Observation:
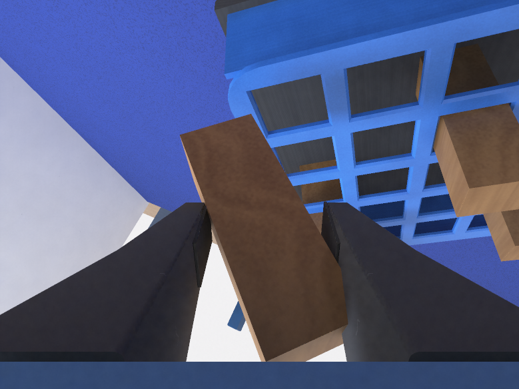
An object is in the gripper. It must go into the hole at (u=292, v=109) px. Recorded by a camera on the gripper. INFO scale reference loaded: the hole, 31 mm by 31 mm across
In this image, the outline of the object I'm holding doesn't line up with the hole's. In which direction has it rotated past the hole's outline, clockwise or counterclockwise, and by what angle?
Clockwise, 15°.
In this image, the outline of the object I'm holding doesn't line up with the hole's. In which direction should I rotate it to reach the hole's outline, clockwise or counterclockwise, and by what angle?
Counterclockwise, 15°.
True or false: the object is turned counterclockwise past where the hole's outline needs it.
False
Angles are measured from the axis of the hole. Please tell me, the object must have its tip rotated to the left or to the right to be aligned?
To the right.
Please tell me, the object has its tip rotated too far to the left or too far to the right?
Too far to the left.
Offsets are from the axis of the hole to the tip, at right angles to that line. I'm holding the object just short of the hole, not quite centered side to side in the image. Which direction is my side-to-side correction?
Rightward.
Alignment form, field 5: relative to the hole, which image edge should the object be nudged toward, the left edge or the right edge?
Right edge
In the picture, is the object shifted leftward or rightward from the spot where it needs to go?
It's shifted leftward.
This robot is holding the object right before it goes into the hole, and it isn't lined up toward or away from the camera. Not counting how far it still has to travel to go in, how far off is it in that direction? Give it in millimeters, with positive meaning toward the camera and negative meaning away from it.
+2.4 mm
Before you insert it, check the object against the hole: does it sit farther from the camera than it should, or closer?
Closer
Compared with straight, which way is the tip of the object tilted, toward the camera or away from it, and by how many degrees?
Away from the camera, 6°
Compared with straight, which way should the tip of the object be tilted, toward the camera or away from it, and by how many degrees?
Toward the camera, 6°
